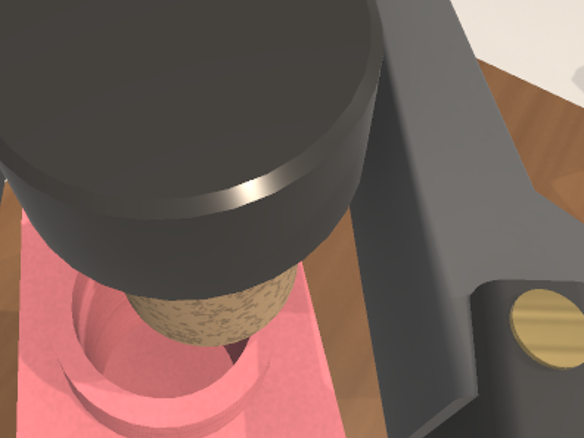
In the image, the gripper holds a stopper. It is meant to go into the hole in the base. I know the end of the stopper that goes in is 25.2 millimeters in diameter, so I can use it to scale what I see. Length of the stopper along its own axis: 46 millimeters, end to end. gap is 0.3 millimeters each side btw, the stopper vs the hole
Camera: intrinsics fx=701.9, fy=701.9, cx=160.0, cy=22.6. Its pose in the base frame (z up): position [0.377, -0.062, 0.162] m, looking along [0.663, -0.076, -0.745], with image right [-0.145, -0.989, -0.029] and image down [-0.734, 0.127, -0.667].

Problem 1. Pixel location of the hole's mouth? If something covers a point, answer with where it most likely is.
(163, 297)
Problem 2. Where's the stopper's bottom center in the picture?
(206, 252)
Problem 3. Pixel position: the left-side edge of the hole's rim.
(72, 297)
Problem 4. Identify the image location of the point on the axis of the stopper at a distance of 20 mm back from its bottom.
(193, 177)
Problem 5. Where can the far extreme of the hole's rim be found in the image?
(164, 212)
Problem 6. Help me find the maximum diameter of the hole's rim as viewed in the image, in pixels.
186 px
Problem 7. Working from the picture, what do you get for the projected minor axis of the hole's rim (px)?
183 px
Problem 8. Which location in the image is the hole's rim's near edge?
(162, 398)
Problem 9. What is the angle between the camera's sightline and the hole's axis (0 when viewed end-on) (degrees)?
21°
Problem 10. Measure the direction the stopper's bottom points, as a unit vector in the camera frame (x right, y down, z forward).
[0.12, 0.66, 0.74]
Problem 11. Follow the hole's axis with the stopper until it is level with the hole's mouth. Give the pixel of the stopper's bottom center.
(205, 279)
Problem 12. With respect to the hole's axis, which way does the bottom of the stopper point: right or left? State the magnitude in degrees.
Right, 5°
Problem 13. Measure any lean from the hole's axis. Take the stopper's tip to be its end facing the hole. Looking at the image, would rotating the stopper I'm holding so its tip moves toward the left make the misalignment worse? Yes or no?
No
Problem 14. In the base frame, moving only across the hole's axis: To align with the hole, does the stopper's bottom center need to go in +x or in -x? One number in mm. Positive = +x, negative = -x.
-1.5
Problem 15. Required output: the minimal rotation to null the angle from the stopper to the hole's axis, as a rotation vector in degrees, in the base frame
[5, -1, 0]
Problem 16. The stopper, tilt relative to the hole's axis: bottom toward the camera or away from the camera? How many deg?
0°
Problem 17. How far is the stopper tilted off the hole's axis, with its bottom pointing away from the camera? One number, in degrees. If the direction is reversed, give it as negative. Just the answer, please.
0
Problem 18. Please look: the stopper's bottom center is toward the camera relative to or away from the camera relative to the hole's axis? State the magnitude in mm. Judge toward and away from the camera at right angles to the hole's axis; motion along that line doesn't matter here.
Away, 2.5 mm
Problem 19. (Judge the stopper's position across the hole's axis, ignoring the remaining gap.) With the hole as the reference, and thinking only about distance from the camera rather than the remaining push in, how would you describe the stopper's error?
Further from the camera than the target
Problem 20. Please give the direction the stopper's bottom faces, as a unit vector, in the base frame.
[-0.02, -0.09, -1.00]
